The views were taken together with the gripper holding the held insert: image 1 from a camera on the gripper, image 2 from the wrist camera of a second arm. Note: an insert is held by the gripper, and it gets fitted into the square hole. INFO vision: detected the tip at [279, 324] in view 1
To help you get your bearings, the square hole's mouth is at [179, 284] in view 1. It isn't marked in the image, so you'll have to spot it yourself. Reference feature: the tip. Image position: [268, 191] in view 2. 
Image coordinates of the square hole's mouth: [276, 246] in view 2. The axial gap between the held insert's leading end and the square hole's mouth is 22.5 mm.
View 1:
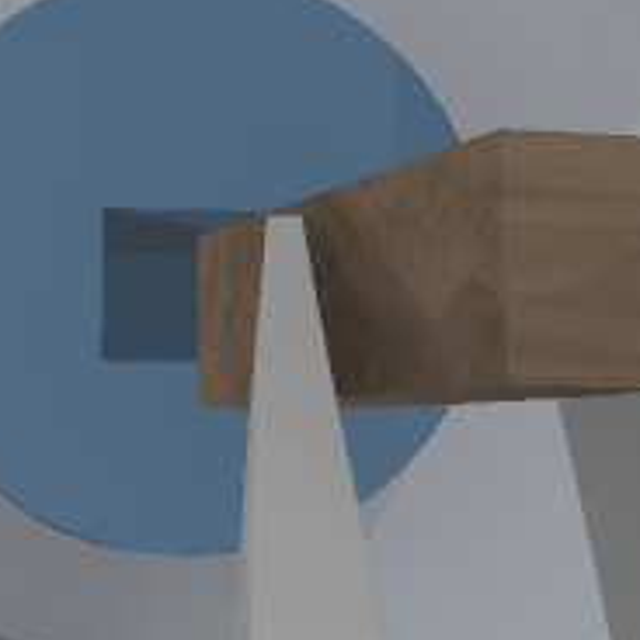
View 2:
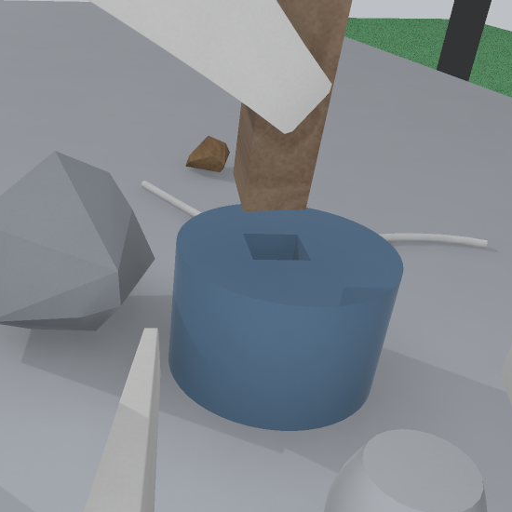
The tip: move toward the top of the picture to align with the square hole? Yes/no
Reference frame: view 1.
Yes
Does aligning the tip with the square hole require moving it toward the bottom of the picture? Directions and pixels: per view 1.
No
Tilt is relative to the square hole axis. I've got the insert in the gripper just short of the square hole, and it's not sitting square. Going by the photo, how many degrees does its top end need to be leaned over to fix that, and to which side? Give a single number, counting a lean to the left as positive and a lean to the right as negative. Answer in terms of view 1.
14°
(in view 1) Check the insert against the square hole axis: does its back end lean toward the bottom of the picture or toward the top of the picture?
Down
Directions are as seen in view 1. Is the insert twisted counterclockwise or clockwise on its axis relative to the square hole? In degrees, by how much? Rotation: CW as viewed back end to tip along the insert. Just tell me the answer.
1° counterclockwise
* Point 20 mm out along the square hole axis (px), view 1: [194, 258]
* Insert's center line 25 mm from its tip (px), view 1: [379, 305]
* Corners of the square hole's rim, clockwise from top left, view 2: [242, 233], [297, 234], [311, 260], [253, 259]
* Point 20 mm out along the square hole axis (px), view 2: [285, 188]
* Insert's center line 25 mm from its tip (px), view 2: [281, 114]
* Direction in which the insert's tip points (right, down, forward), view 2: [-0.06, 0.66, 0.75]
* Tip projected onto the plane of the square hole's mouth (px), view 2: [258, 259]
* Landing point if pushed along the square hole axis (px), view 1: [253, 347]
